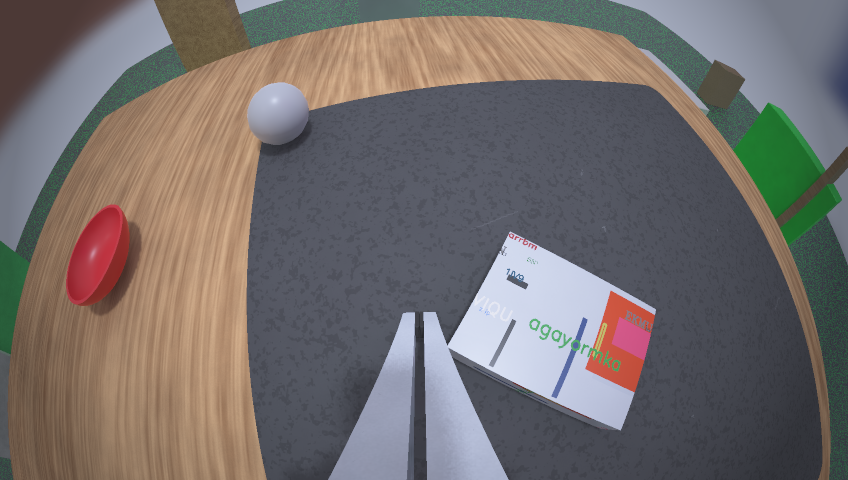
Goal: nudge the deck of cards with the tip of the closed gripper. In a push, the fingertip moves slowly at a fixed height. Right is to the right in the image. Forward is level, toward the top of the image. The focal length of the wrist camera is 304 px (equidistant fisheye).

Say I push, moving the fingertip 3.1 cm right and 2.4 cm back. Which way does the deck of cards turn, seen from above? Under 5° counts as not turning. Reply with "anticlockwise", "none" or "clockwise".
anticlockwise

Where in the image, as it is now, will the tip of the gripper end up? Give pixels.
(487, 365)

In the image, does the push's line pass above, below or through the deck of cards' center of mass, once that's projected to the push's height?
Below it

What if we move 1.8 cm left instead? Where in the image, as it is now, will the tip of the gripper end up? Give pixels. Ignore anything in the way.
(381, 316)

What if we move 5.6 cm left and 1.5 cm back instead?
(303, 343)
